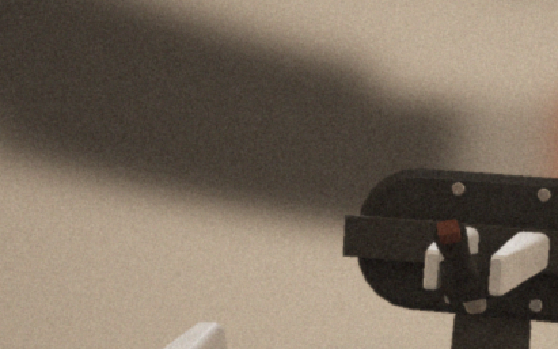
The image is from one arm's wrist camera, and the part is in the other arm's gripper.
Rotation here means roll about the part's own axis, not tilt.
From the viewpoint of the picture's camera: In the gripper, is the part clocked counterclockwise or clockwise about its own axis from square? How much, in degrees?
17.6 degrees counterclockwise
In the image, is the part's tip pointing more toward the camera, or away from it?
Toward
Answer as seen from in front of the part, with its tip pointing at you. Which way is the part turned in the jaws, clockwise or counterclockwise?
Counterclockwise
